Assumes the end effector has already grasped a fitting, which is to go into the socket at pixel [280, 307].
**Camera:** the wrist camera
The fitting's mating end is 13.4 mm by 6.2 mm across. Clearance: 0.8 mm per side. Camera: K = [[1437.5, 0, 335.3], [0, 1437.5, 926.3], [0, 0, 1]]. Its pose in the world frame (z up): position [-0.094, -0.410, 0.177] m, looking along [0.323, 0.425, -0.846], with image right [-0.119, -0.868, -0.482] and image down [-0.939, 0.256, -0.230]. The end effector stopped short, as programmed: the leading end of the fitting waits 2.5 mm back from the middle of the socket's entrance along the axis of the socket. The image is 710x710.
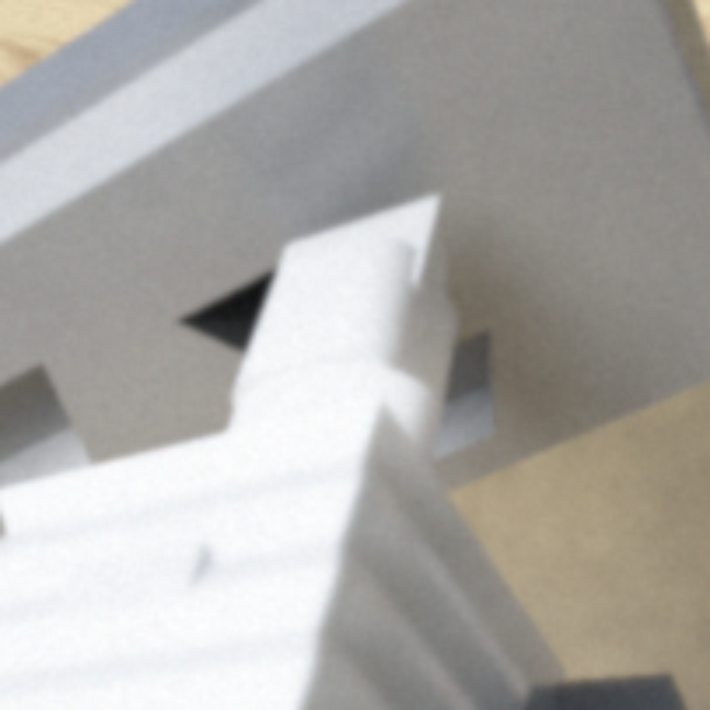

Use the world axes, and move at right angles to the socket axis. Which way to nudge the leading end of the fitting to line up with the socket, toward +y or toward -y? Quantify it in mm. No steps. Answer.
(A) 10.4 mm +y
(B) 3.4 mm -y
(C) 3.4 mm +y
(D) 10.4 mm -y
A
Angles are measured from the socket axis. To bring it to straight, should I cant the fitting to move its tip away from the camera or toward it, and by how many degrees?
Tip toward the camera, 4.9°
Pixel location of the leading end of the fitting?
(380, 250)
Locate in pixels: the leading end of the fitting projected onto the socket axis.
(283, 331)
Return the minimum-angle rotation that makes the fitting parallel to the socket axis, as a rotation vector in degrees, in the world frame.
[0, -12, 15]
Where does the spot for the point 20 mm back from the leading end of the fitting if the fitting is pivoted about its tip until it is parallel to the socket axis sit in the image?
(416, 470)
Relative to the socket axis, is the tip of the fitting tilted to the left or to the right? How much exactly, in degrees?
18.7 degrees right
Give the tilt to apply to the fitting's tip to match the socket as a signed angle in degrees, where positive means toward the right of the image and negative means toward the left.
-18.7°
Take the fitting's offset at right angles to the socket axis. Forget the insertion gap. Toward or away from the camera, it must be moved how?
Away from the camera
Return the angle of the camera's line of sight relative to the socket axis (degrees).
47.8
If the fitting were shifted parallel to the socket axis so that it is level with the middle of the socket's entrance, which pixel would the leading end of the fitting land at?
(376, 225)
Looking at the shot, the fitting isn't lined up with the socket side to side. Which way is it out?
Right
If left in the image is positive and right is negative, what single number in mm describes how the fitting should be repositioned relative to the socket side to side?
+8.5 mm
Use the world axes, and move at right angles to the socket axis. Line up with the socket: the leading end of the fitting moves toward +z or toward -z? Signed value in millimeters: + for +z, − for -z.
-2.9
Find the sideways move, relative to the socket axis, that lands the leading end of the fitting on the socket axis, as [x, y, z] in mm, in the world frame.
[0.0, 10.4, -2.9]
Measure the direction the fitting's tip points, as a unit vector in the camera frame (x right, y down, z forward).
[0.21, -0.91, 0.36]
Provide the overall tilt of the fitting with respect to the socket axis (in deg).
19.3
